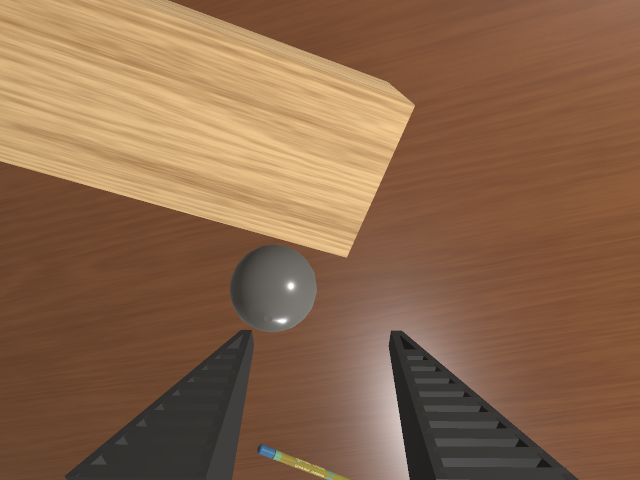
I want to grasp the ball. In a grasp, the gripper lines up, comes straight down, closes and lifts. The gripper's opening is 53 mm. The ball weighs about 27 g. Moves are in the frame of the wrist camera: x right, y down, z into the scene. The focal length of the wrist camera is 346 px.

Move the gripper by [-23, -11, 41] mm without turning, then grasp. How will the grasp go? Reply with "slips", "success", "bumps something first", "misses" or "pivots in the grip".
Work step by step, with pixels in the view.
Open fingertips: [223, 293] and [327, 293]
Their height above the table: 27 mm
Way in: clear.
The fingers overlap it by 18 mm from their tips.
Width at the pads: 43 mm
Once gripped, the pads press on it about 10° from head-on.
Weight: about 27 g
Center of mass: [273, 287], 1 mm horizontally from the middle of where it's gripped
The pads can hold that.
Answer: success

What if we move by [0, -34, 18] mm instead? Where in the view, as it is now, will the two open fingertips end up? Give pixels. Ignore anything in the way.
[261, 249] and [381, 250]

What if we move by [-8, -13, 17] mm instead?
[242, 296] and [364, 297]

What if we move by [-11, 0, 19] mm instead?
[235, 325] and [355, 326]

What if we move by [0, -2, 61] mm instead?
[273, 303] and [368, 304]
